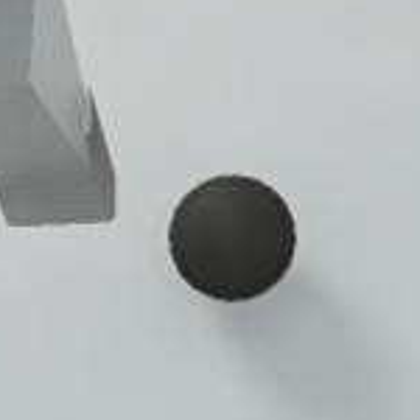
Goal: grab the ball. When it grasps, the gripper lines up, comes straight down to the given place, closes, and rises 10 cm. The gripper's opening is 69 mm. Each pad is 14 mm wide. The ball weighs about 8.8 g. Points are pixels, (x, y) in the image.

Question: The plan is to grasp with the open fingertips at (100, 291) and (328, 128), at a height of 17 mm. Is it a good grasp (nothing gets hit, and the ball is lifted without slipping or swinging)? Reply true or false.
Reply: true
